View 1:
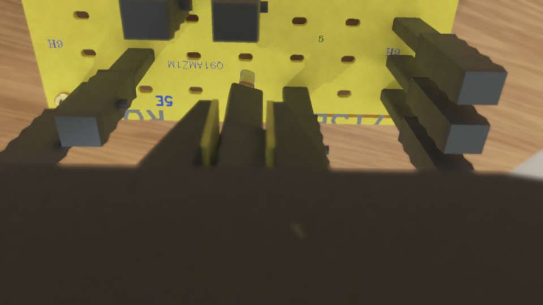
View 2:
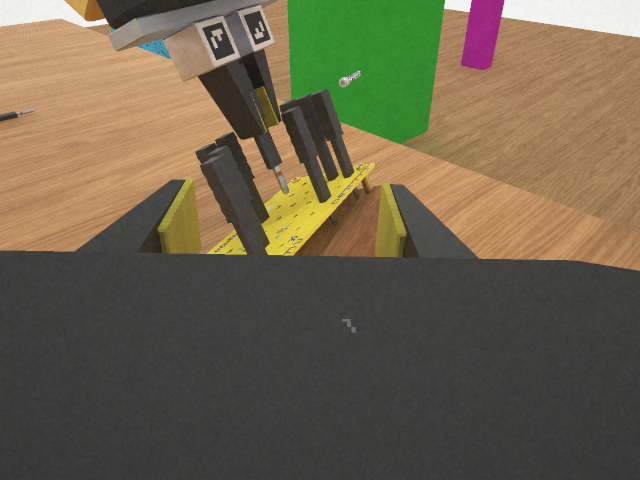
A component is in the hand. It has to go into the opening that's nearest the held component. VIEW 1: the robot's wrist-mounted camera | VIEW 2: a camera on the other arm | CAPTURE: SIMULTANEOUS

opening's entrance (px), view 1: (245, 57)
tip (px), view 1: (247, 72)
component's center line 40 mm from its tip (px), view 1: (240, 151)
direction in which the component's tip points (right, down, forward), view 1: [-0.02, -0.50, 0.86]
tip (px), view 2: (287, 193)
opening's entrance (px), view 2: (295, 215)
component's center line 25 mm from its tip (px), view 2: (265, 144)
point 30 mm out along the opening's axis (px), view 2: (270, 158)
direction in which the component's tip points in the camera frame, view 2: [0.36, 0.85, 0.38]
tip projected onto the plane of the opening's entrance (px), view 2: (296, 214)
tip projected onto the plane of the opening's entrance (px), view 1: (249, 57)

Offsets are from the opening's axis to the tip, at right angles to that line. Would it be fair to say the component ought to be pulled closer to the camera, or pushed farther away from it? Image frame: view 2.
pulled

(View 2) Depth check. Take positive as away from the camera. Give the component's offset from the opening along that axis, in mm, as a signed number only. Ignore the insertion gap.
+1

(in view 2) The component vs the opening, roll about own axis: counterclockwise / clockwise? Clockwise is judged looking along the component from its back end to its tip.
clockwise

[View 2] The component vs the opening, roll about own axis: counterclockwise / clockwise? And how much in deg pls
clockwise, 15 degrees

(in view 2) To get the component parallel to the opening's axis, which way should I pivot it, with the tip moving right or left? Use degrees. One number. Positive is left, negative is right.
0
